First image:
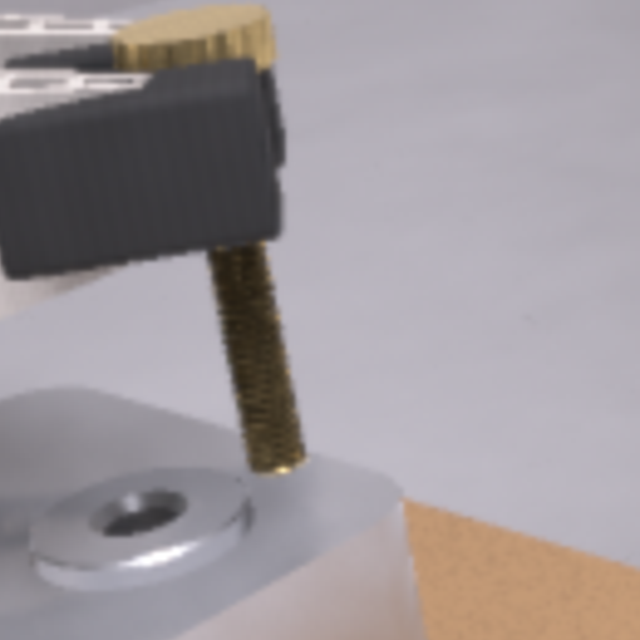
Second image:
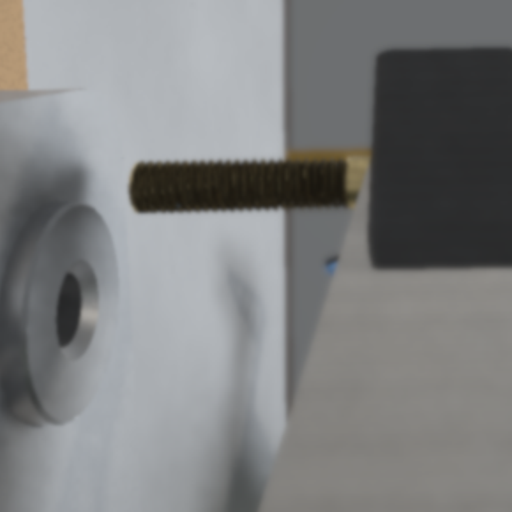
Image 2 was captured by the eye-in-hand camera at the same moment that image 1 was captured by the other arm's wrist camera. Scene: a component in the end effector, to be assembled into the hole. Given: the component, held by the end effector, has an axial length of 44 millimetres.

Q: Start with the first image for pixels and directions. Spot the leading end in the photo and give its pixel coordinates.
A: (278, 463)

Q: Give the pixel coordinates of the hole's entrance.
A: (138, 513)

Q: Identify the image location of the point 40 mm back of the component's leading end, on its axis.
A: (198, 66)

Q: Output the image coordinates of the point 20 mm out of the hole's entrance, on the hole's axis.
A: (95, 323)

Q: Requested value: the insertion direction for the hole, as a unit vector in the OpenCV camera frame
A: [0.13, 0.93, 0.34]

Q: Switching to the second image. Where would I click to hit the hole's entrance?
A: (78, 309)

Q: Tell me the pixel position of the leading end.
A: (137, 187)

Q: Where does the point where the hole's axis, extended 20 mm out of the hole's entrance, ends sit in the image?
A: (278, 305)

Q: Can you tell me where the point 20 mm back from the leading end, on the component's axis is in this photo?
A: (318, 183)

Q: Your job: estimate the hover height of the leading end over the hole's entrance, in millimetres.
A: 2.9 mm

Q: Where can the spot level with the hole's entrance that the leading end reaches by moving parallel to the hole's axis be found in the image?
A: (111, 188)

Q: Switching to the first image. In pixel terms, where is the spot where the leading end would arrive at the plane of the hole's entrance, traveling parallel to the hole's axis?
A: (283, 489)

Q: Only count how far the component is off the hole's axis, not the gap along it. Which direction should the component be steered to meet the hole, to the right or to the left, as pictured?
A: It should be steered to the left.

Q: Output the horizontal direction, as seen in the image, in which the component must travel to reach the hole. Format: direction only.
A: left
